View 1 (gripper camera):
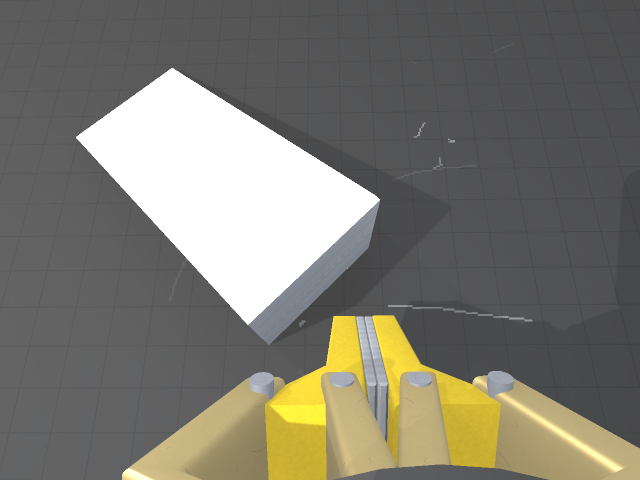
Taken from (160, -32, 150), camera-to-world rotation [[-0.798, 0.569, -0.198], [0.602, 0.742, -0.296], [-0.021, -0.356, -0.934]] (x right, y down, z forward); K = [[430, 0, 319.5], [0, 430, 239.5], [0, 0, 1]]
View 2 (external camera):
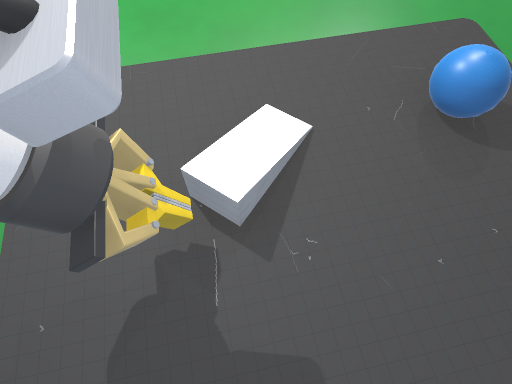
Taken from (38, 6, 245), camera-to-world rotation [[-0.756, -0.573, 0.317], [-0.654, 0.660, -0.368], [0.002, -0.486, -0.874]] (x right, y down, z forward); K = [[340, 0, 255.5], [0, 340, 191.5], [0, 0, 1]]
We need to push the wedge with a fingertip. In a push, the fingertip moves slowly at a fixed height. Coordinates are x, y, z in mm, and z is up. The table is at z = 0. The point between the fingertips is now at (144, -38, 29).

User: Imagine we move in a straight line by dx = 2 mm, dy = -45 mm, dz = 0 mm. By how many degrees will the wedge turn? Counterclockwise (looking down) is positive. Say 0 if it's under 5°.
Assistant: 0

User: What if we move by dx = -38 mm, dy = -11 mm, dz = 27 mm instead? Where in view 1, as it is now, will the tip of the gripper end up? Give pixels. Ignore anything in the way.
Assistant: (464, 197)

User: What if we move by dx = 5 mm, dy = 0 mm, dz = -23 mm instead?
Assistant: (347, 365)

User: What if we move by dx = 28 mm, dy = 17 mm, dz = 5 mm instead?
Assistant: (319, 477)

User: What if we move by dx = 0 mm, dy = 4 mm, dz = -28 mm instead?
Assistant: (365, 367)

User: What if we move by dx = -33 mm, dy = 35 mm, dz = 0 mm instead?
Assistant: (542, 378)

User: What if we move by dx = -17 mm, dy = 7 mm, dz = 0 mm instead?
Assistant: (427, 331)
